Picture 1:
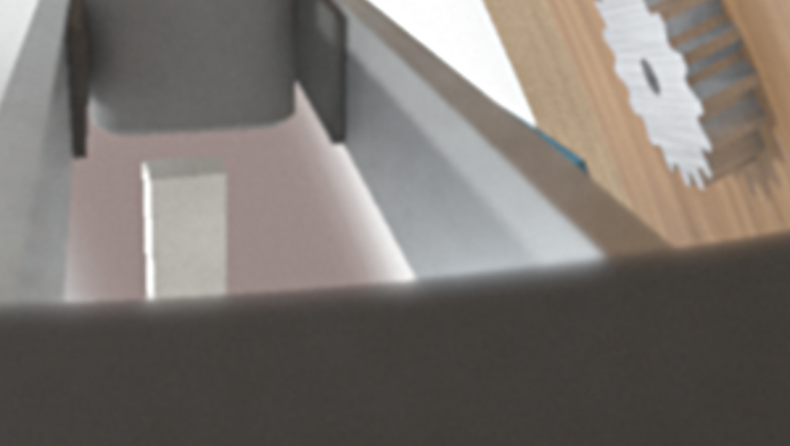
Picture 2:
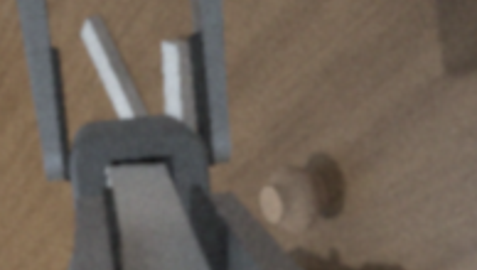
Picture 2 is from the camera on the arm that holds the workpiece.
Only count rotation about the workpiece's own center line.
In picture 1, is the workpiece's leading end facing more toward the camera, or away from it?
toward
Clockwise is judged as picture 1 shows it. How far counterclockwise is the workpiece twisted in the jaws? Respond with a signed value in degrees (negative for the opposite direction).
0
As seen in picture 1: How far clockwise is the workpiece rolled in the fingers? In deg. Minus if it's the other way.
0
